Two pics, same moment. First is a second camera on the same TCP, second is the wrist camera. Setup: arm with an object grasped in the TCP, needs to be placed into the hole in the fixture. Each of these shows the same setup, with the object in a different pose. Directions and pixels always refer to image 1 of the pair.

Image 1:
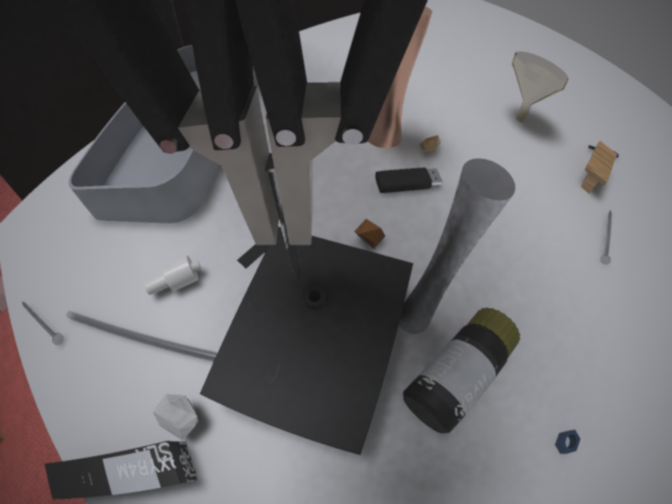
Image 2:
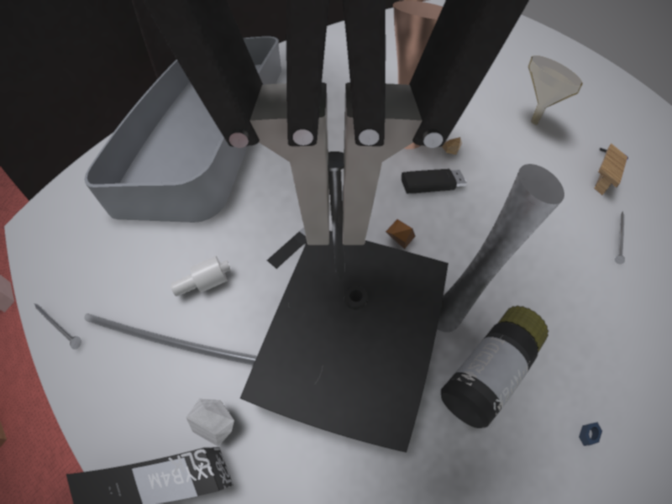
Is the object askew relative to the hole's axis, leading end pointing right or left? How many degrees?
right, 1.1 deg
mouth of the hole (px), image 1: (314, 295)
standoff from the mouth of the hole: 4.8 mm

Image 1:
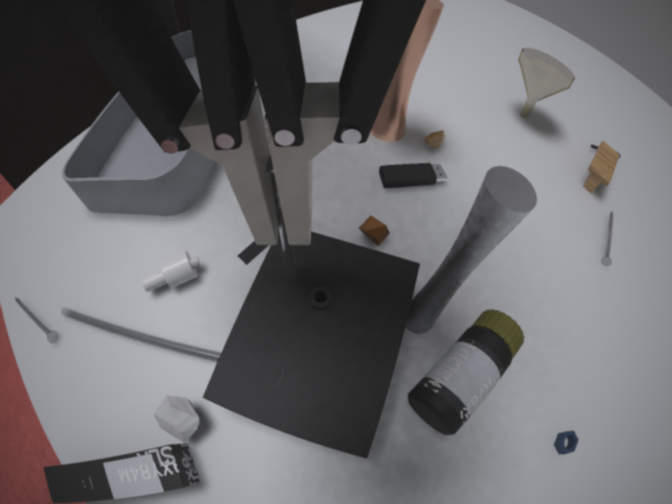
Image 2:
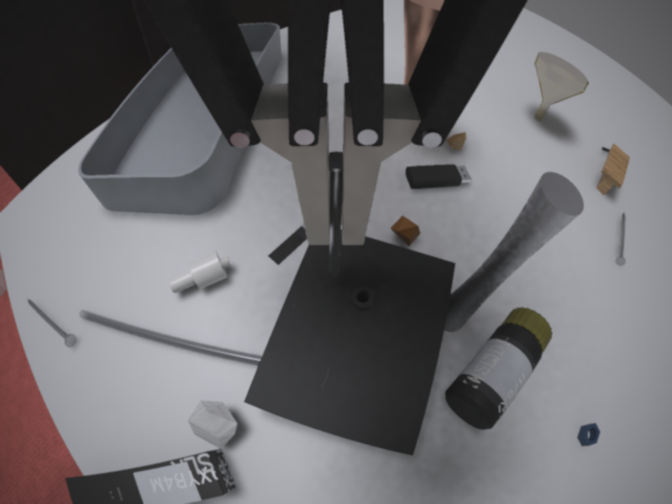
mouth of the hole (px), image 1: (320, 296)
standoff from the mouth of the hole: 0.8 mm
